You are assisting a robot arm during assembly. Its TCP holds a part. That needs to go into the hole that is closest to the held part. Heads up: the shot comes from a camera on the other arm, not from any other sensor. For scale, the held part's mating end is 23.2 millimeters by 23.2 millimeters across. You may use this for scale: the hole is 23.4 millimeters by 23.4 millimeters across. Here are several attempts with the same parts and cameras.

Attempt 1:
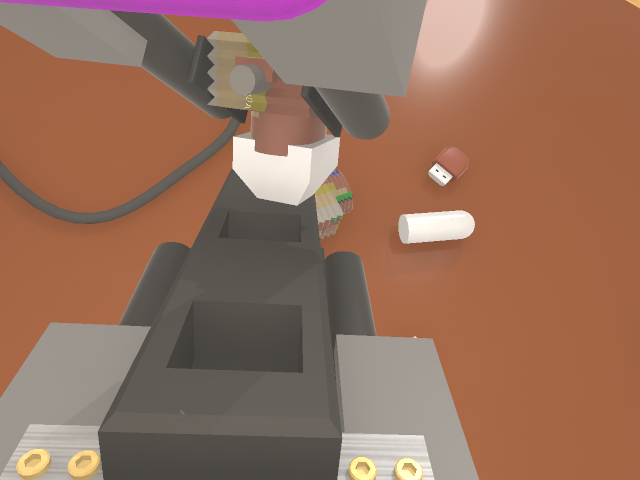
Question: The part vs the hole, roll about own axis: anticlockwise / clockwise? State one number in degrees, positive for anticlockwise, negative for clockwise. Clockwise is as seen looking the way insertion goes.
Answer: -23

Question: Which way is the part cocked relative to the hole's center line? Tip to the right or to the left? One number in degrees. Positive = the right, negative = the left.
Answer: 0

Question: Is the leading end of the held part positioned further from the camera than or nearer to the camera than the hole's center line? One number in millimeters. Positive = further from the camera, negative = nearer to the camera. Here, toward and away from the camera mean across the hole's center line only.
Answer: 0.0

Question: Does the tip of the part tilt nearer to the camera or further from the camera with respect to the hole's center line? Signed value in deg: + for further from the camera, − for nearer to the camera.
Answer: 0
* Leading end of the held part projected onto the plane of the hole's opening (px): (284, 226)

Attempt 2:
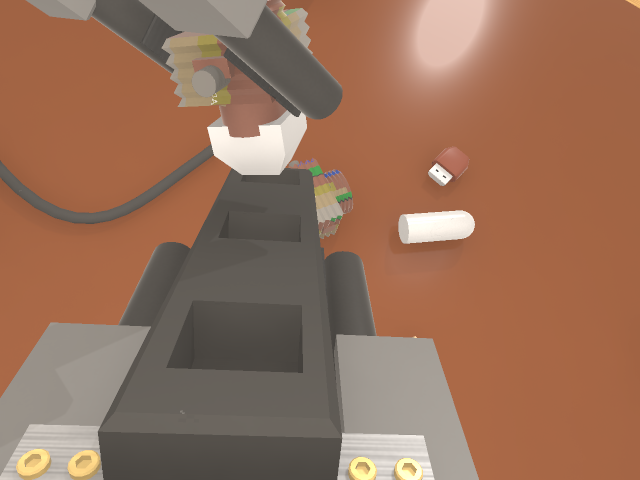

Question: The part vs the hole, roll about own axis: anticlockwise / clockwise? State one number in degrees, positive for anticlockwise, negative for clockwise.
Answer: -18

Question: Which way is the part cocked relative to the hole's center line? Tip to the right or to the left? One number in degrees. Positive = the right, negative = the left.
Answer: 12

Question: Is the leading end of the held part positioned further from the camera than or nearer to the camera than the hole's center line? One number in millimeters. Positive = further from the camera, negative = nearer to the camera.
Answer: 17.3

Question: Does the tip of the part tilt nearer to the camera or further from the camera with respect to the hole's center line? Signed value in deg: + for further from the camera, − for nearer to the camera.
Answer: 8
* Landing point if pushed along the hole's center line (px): (265, 207)

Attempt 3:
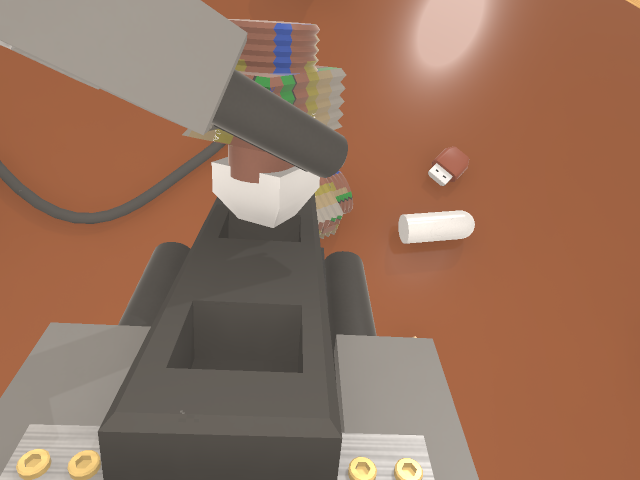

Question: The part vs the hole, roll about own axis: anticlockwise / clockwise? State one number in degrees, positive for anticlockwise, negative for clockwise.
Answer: -31

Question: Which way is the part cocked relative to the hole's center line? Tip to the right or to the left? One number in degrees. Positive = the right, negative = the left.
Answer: 1

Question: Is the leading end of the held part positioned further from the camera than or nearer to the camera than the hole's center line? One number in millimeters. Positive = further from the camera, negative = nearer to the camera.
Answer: 3.4

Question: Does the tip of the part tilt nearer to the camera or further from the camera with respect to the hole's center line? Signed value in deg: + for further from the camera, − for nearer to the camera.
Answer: 2
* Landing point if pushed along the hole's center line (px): (267, 221)

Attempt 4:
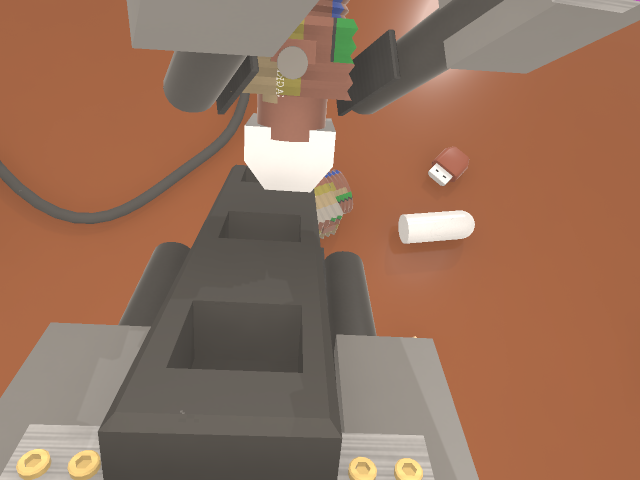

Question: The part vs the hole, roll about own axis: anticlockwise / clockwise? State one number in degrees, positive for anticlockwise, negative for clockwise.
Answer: -1

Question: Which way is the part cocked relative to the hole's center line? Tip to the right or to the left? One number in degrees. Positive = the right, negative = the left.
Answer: 0

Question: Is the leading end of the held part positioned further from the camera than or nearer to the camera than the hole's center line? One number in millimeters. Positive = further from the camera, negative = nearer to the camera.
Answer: -3.7

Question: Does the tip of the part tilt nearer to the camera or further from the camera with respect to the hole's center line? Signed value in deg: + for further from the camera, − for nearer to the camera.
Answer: 0
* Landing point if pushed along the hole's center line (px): (285, 230)

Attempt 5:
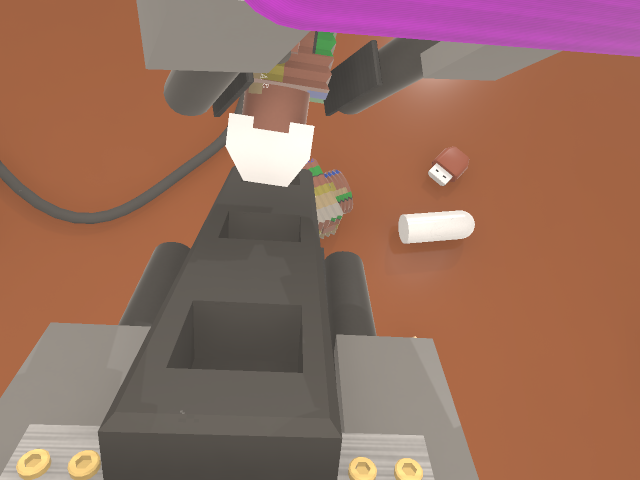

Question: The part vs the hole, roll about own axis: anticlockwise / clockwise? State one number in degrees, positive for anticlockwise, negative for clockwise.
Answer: -2

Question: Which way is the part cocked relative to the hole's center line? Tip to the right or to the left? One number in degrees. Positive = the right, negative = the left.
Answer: -5

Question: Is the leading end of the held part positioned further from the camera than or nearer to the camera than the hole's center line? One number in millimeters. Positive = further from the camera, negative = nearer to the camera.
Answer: 2.2

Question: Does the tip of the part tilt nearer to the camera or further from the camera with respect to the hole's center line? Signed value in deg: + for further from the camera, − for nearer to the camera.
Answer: -11
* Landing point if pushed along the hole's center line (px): (265, 223)

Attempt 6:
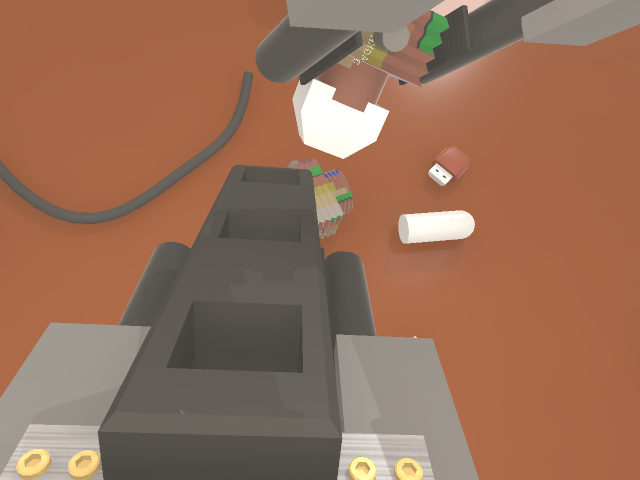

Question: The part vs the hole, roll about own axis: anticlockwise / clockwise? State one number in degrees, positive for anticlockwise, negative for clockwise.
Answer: 7

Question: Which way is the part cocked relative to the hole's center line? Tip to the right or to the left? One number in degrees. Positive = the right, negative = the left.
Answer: -18

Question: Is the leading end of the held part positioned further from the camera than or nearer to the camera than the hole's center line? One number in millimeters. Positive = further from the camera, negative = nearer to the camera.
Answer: 8.4

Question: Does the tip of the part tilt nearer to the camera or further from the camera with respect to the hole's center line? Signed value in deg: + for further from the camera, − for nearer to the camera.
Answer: -1
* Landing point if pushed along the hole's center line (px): (315, 219)

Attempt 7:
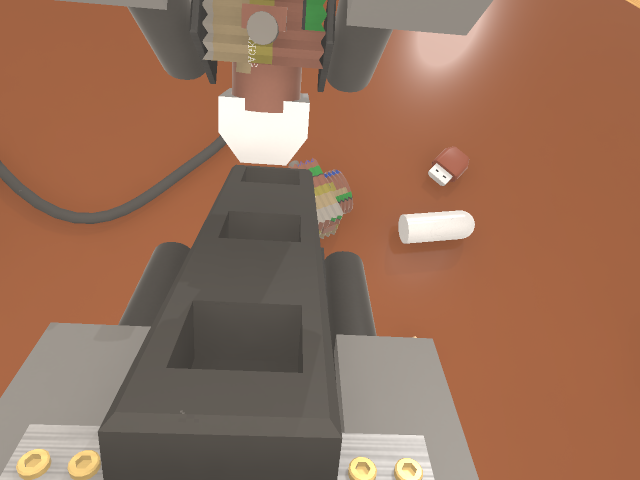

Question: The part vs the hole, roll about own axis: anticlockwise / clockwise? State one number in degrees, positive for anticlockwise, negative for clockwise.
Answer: 0

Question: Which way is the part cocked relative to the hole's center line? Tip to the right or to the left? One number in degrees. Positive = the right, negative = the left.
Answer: 0

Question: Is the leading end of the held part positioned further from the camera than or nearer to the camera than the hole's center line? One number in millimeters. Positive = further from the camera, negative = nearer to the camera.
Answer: 0.0

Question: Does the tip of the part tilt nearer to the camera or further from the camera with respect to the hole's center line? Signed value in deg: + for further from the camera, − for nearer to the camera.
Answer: 0
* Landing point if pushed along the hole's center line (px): (262, 225)

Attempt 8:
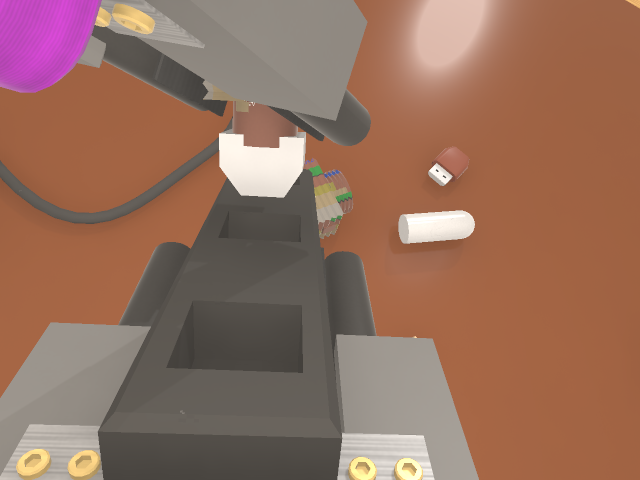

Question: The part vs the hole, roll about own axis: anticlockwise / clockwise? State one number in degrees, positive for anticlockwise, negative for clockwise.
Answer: -3

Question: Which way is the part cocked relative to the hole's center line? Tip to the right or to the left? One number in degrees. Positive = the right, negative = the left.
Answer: 1

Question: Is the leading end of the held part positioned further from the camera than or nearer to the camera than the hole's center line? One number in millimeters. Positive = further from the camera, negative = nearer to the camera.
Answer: 4.0

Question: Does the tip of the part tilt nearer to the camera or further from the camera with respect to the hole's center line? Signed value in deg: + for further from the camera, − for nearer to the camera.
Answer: -6
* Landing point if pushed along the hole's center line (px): (263, 221)
